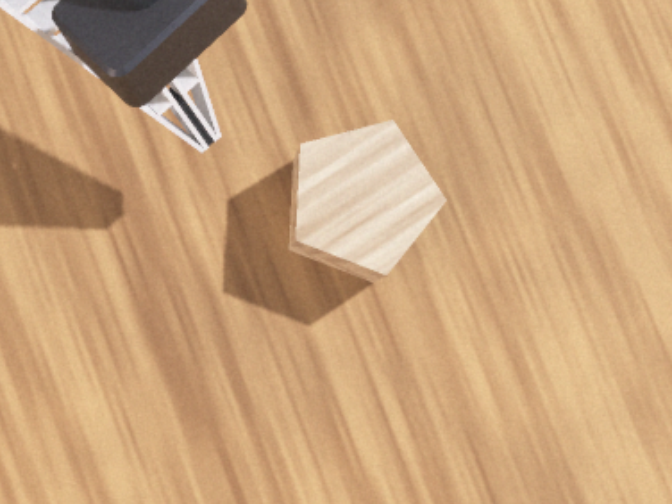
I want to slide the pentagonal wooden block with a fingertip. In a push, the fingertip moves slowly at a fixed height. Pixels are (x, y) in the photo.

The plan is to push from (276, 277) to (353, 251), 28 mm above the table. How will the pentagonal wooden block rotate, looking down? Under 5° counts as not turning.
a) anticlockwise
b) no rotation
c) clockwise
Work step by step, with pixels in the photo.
In the photo, it goes mostly right.
The center of mass is at (358, 202).
The push's line passes below the center of mass.
Pushing right, below the center of mass, turns it counterclockwise.
Answer: a
